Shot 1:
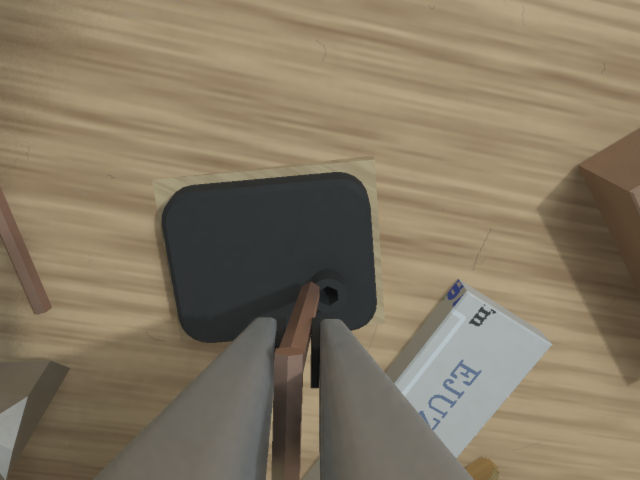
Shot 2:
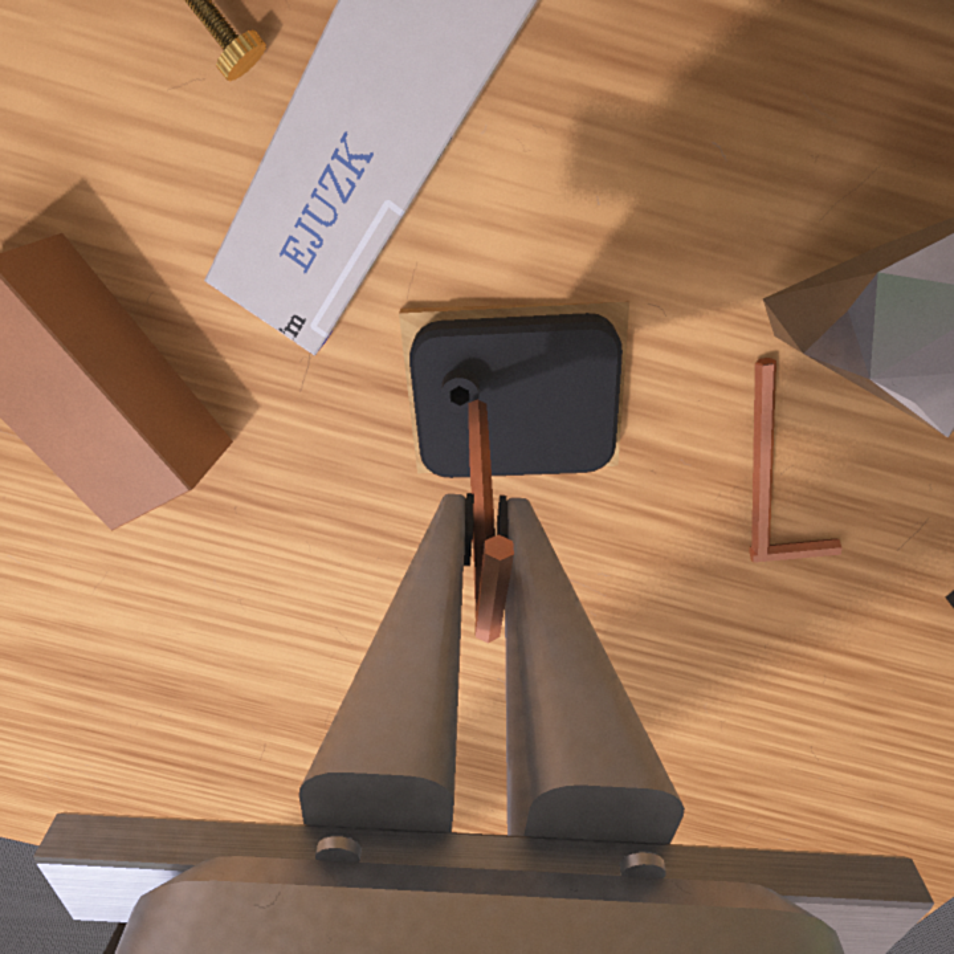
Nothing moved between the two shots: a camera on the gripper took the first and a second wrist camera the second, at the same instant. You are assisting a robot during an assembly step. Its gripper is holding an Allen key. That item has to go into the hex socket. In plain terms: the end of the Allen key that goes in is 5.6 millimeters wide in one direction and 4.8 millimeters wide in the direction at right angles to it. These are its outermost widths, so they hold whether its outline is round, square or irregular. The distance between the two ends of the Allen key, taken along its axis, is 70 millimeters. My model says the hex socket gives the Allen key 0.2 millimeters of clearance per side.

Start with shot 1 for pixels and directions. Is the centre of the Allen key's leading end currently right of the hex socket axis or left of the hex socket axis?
Left
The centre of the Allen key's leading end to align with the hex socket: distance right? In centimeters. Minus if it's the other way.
0.48
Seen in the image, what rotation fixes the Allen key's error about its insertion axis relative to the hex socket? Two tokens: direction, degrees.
anticlockwise 7
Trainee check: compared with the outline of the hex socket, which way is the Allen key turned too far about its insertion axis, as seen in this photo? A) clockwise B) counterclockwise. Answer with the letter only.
A
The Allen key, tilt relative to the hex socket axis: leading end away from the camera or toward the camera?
Away
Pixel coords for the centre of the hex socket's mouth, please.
(328, 295)
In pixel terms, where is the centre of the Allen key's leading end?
(310, 291)
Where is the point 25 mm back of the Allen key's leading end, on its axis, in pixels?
(304, 312)
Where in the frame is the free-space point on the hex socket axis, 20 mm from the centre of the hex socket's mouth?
(330, 330)
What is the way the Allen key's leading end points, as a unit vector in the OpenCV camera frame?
[0.04, -0.12, 0.99]
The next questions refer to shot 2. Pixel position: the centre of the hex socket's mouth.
(459, 396)
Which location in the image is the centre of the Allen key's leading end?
(477, 406)
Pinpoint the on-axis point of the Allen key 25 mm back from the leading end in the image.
(480, 472)
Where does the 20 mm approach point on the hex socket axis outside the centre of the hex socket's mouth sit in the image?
(456, 430)
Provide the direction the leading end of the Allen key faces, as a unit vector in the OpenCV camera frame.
[-0.02, -0.71, 0.70]
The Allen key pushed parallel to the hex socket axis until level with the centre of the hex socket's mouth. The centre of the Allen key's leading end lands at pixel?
(477, 404)
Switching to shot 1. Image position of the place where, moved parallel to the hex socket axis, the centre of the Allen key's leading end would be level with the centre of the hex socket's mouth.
(310, 288)
